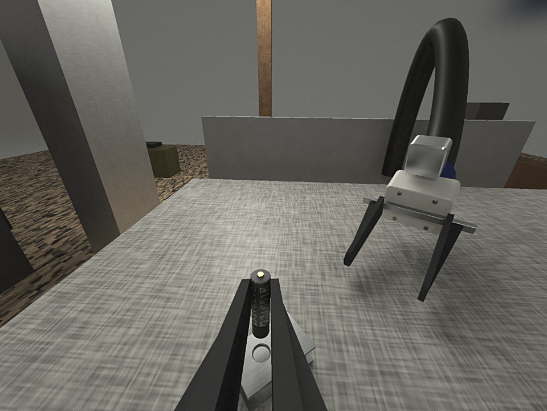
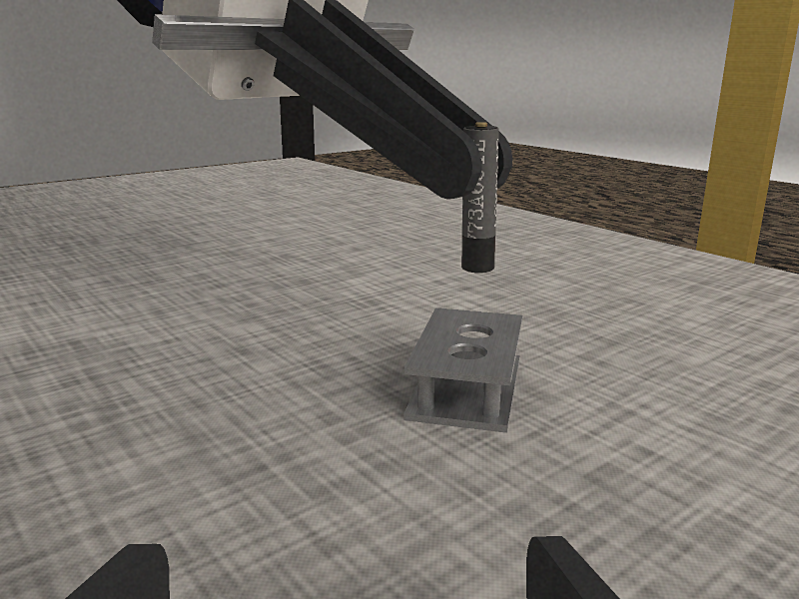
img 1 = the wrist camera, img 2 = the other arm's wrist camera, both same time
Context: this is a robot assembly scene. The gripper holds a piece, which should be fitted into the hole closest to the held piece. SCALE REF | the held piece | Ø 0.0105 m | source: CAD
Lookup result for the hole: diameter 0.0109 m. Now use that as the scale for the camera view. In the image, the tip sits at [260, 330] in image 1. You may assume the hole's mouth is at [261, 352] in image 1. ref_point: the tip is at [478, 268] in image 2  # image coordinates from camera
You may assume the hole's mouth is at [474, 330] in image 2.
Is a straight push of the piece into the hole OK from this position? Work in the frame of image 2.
Yes. It's lined up and straight, so push it straight in.
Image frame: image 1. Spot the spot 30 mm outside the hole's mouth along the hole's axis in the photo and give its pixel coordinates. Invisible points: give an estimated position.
[260, 321]
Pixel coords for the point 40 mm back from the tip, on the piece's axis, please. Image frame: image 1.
[260, 281]
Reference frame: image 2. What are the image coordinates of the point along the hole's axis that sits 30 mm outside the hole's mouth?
[478, 242]
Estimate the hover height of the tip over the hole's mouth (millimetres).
22 mm
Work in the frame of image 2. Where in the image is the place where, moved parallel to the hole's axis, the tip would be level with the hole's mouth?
[475, 331]
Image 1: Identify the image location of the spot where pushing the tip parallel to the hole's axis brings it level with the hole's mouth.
[261, 352]
